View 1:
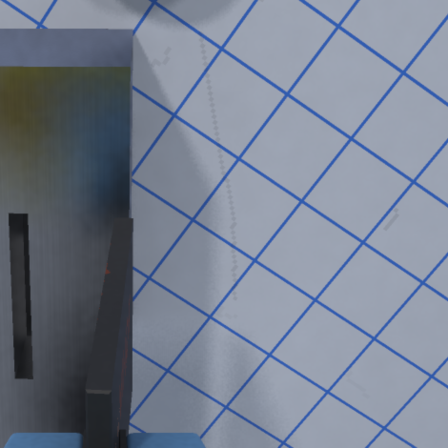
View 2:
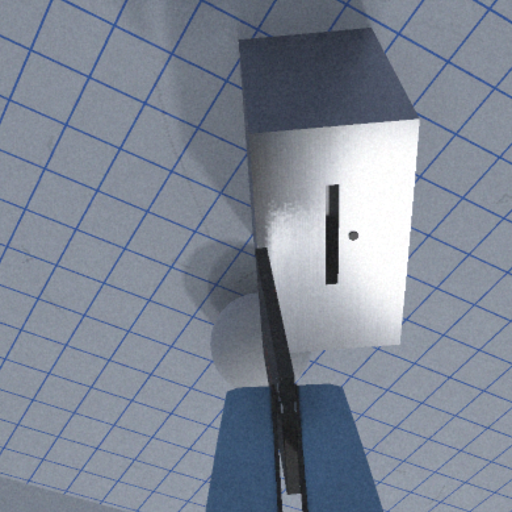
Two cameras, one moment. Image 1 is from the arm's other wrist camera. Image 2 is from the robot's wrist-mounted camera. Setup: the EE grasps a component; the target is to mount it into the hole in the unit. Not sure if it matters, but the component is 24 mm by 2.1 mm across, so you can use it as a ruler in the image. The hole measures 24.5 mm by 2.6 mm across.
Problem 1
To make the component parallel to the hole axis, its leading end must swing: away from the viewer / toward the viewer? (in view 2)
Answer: toward

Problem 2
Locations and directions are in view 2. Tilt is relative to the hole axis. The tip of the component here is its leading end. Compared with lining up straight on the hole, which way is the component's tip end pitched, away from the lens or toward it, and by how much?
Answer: Away from the lens, 6°

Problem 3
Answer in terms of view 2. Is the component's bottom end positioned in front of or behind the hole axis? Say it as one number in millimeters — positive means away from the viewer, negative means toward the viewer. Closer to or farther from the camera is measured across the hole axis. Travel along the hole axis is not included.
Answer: 2.9
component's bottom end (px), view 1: (124, 307)
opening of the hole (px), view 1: (21, 298)
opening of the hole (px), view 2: (332, 237)
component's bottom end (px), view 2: (264, 301)
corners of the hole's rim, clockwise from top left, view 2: (325, 185), (339, 184), (338, 283), (325, 284)
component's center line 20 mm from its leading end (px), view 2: (279, 379)
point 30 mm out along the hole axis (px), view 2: (361, 356)
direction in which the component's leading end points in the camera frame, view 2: [-0.06, -0.48, 0.88]
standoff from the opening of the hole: 11.6 mm
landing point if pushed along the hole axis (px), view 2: (260, 260)
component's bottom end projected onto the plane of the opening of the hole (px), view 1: (125, 269)

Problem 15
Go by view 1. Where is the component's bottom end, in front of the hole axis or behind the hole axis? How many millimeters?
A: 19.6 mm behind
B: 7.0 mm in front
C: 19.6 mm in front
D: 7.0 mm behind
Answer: B
